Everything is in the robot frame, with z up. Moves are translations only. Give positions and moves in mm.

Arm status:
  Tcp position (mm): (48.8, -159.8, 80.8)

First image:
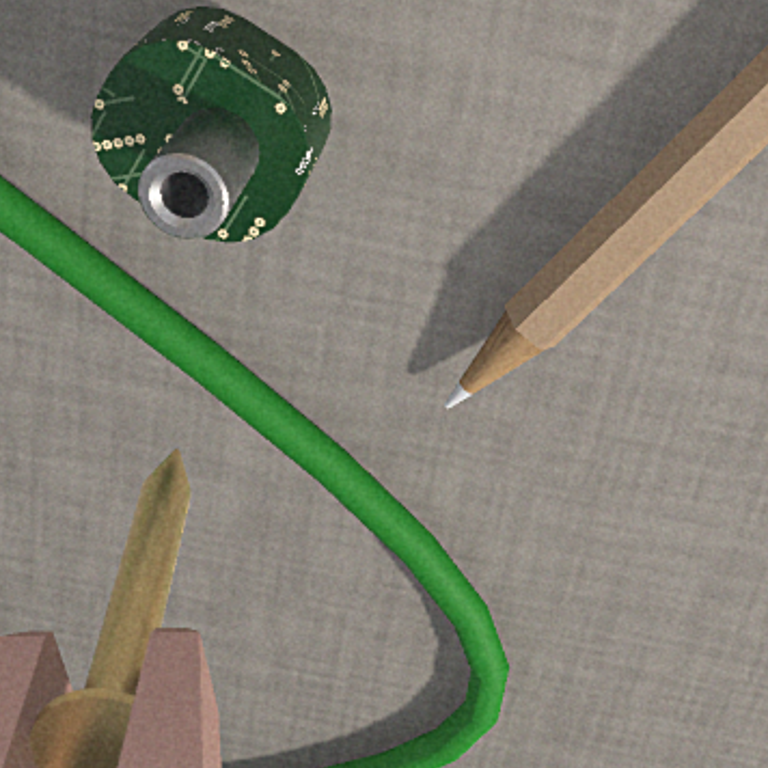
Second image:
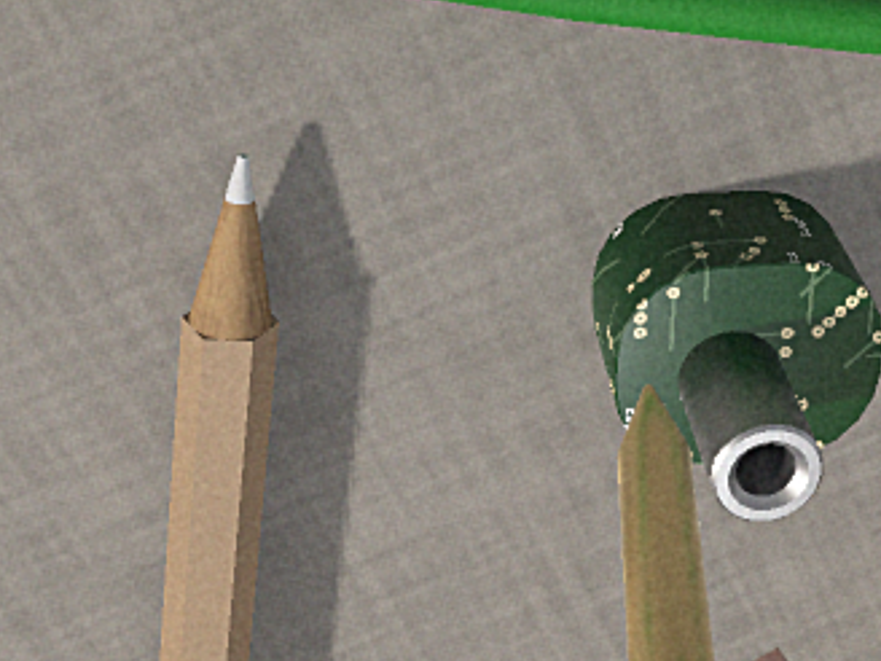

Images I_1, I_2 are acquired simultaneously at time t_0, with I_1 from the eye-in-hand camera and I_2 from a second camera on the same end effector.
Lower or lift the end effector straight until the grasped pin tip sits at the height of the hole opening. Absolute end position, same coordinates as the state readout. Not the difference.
(48.8, -159.8, 66.1)
